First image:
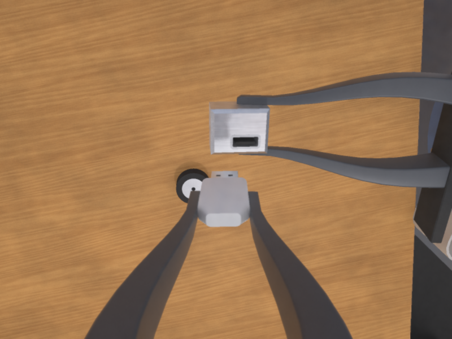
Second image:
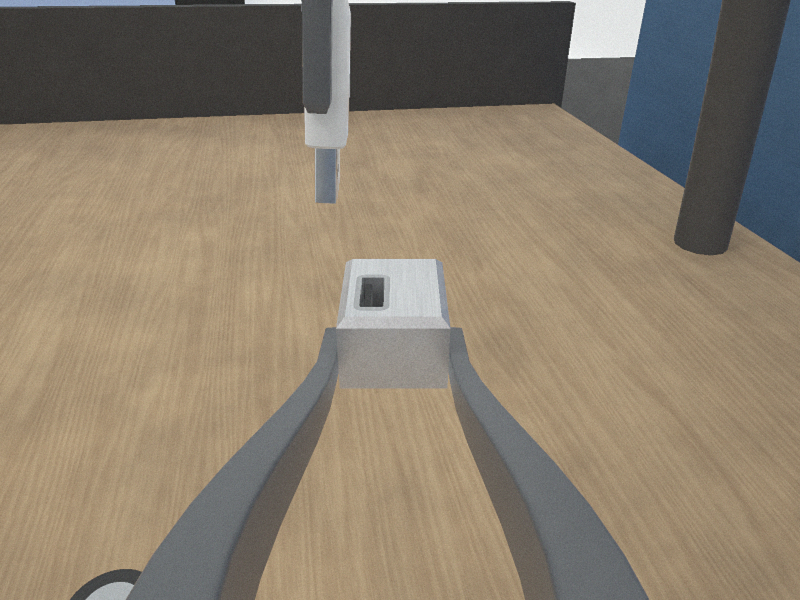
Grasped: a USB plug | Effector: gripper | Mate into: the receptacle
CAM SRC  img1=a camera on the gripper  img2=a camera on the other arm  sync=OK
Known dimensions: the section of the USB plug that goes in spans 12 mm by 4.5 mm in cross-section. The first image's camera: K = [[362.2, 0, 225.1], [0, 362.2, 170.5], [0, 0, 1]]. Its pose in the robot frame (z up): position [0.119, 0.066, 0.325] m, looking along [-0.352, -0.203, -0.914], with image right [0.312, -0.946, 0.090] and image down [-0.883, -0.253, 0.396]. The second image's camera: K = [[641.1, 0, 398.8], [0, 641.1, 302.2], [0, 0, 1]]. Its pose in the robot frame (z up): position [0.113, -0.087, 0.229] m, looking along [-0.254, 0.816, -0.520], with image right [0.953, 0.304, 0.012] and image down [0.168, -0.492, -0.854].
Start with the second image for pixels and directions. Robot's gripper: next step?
Swing the USB plug's tail end 4 degrees left and 5 degrees to the near side, pivoting on its tip. Move the USB plug 9 mm right and 12 mm to the near side. Then slide it straight in.
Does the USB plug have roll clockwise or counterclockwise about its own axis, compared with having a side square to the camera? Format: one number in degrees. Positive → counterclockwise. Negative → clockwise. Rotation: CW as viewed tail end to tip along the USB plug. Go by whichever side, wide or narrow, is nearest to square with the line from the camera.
-4
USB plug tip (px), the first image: [224, 175]
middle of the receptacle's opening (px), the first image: [245, 141]
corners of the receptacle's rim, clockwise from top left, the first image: [232, 137], [258, 136], [257, 146], [232, 147]
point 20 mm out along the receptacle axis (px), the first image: [251, 157]
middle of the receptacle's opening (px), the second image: [372, 291]
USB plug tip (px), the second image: [327, 195]
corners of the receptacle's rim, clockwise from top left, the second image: [361, 277], [384, 277], [383, 307], [358, 307]
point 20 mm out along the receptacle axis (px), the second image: [370, 204]
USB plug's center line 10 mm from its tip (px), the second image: [327, 149]
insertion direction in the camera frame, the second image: [0.00, 0.85, 0.52]
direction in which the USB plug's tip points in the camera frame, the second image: [-0.06, 0.90, 0.43]
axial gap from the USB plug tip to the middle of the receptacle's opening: 17 mm
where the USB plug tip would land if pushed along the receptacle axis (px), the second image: [331, 266]
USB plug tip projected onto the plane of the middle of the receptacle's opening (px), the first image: [221, 161]
